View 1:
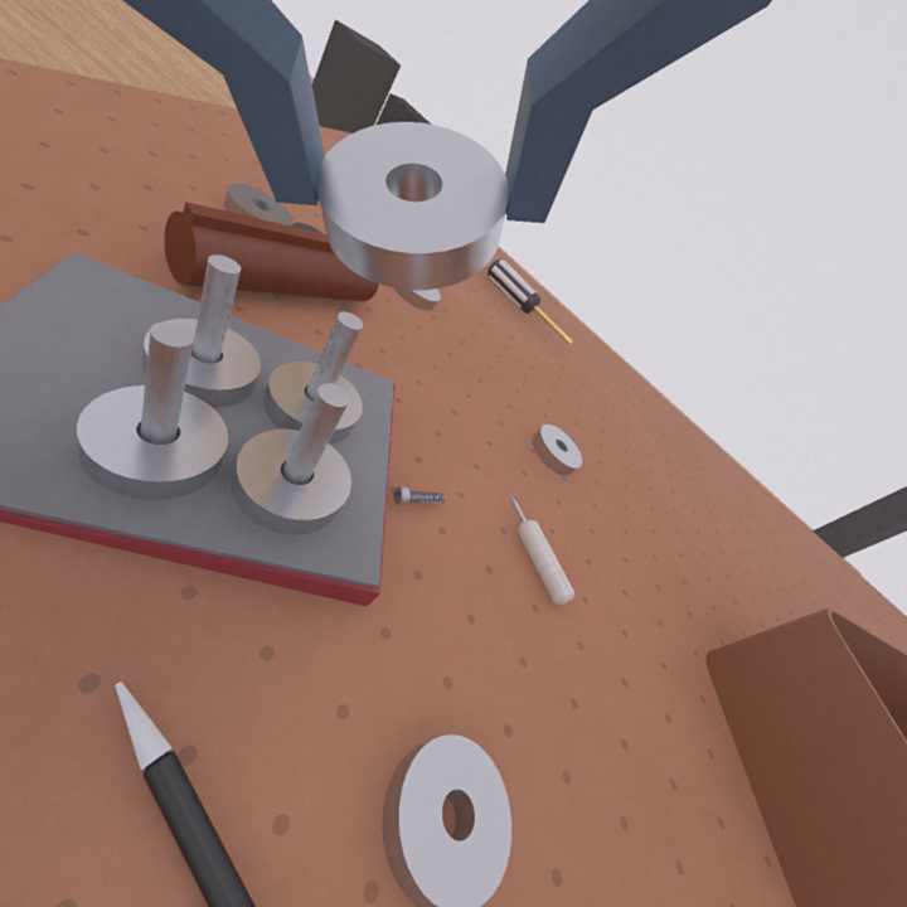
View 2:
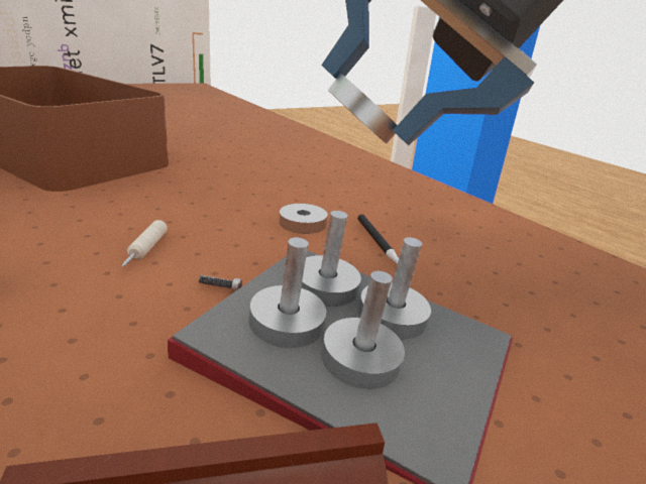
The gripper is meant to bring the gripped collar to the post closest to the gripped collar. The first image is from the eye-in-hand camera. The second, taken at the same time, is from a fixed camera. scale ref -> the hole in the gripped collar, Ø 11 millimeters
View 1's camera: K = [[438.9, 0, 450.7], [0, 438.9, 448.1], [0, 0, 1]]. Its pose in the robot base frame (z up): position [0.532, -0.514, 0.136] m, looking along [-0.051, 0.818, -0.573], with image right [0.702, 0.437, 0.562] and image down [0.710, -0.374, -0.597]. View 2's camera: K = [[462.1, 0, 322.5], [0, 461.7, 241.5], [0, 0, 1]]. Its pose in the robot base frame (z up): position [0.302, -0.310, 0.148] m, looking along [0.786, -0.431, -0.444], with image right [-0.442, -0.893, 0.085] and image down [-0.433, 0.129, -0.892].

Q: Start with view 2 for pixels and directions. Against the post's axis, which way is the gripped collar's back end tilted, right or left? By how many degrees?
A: right, 31.0°

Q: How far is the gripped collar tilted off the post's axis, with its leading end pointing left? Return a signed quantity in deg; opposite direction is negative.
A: 31.0

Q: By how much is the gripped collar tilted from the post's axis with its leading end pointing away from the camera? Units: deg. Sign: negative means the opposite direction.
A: -11.7

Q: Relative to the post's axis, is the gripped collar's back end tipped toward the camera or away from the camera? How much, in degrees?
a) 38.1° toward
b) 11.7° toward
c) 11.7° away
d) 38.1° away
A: c

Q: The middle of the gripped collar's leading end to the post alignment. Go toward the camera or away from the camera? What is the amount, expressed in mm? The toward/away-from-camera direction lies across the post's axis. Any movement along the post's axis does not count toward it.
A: away, 1.1 mm

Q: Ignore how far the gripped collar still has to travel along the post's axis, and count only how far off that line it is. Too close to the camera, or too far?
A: Too close.

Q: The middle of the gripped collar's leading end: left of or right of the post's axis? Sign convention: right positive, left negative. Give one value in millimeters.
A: -0.3

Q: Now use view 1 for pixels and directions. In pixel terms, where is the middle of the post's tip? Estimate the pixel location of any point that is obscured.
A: [334, 394]

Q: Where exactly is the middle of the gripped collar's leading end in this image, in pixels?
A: [414, 224]

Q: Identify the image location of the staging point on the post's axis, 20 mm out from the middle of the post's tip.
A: [360, 339]

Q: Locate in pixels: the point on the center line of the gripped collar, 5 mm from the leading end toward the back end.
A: [414, 202]

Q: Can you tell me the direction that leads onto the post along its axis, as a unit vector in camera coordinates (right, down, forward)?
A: [-0.49, 0.62, 0.61]

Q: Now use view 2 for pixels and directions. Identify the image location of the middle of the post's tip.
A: [339, 214]

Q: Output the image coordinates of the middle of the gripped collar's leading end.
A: [357, 117]

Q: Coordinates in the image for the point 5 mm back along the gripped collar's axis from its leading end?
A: [364, 108]

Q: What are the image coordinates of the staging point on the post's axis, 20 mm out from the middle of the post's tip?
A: [346, 178]

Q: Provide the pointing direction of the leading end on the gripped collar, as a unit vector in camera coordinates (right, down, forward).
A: [-0.65, 0.71, 0.26]

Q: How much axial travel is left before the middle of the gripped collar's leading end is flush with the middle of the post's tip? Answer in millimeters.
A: 50.8 mm

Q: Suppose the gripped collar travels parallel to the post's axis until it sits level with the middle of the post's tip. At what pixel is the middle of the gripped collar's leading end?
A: [338, 215]

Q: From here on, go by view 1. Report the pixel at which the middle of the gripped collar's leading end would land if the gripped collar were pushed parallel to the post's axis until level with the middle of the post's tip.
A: [334, 392]

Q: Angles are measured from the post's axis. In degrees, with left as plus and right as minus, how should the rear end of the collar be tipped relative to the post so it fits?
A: -20.9°

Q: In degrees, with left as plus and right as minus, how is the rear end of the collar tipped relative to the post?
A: +20.9°
